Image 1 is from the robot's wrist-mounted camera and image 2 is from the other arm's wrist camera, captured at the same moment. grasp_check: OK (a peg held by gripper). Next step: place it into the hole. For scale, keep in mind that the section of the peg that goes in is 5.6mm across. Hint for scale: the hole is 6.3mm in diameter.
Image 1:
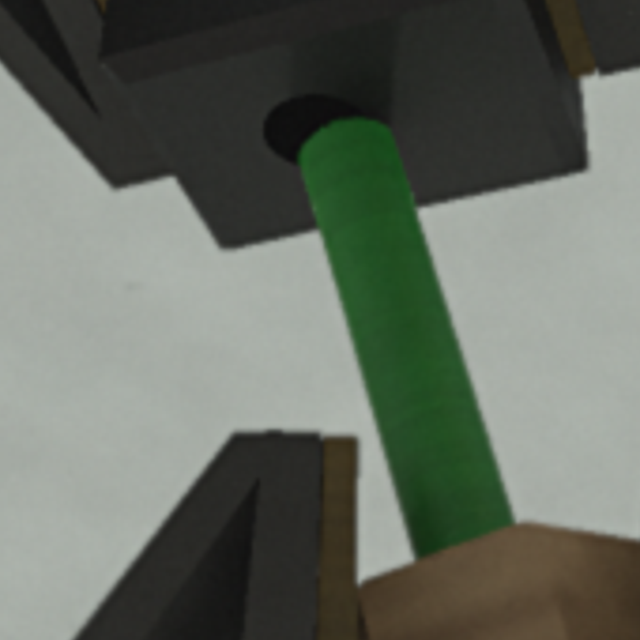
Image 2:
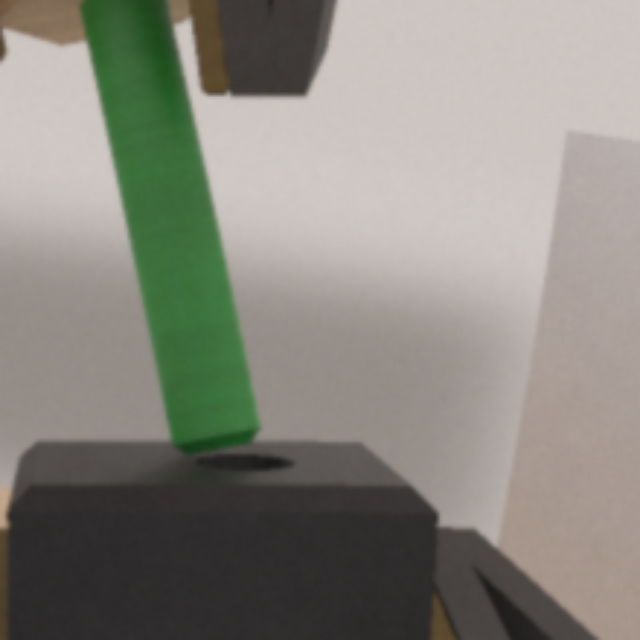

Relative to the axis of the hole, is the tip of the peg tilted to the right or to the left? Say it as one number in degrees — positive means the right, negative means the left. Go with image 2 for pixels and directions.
13
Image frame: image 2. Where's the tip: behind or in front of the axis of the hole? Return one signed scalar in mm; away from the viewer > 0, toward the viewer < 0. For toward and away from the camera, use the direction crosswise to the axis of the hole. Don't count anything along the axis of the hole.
0
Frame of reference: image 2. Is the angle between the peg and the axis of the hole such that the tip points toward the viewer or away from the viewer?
toward
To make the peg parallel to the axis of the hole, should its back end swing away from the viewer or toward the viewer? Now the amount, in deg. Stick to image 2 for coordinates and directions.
10° toward
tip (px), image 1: (343, 139)
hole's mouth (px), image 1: (316, 131)
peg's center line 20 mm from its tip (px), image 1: (434, 437)
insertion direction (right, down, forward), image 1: [0.02, -0.83, 0.55]
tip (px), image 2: (219, 449)
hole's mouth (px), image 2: (244, 462)
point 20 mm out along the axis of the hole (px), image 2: (249, 131)
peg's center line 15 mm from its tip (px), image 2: (169, 211)
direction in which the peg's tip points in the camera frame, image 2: [0.20, 0.98, 0.06]
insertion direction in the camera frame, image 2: [0.00, 0.97, 0.26]
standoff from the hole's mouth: 1 mm
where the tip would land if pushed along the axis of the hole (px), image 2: (218, 460)
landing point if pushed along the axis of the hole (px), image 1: (343, 130)
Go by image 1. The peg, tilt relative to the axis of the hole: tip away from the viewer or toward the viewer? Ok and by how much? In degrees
6° toward
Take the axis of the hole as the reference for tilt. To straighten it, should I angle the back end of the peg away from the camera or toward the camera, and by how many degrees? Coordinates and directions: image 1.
Toward the camera, 6 degrees
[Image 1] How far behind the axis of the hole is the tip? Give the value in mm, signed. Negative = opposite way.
0
